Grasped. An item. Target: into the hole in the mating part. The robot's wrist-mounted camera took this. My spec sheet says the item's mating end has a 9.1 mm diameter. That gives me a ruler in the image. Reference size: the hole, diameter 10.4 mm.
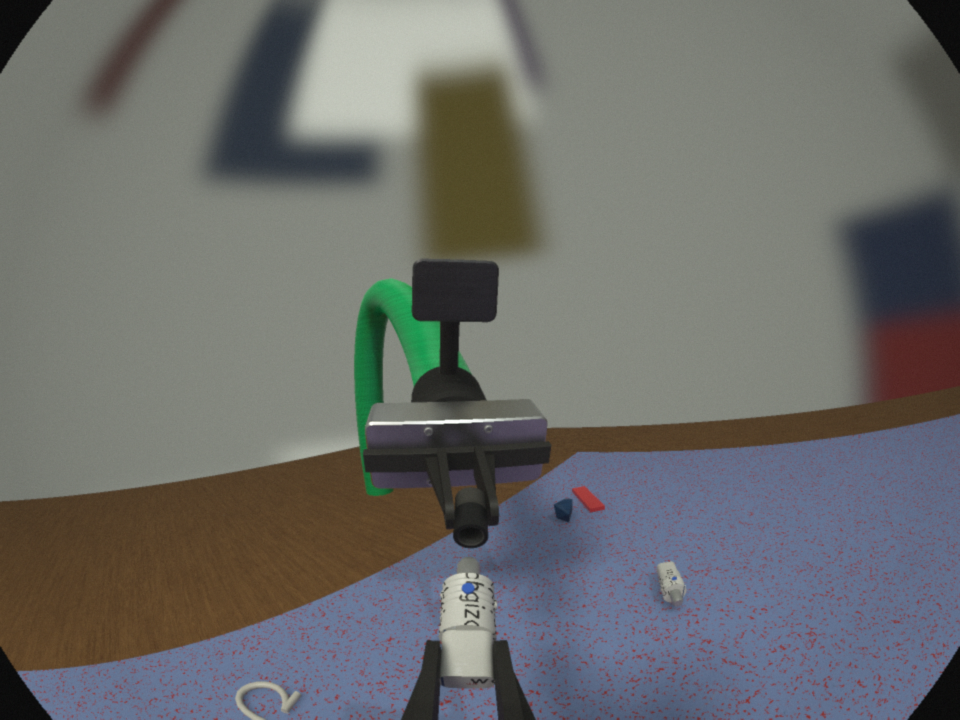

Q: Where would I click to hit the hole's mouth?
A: [470, 536]
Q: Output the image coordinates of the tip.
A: [468, 561]
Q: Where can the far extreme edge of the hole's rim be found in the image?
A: [470, 544]
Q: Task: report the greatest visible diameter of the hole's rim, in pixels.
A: 24 px
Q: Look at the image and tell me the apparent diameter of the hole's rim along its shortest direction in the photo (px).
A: 17 px
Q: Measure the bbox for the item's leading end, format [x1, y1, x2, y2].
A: [460, 556, 477, 567]
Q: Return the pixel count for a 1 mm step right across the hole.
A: 2.4
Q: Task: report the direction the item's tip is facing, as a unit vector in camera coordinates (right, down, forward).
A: [-0.01, -0.27, 0.96]
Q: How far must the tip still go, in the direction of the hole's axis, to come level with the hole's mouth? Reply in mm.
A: 11 mm
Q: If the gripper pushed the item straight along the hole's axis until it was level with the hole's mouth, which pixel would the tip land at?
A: [468, 543]
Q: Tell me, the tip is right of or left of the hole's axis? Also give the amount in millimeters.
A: left, 1 mm
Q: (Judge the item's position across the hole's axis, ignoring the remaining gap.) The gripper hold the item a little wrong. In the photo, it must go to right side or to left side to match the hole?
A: Right side
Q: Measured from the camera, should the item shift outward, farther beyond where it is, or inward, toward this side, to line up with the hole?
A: Inward
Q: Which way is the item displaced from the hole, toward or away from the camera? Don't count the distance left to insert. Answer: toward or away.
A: away
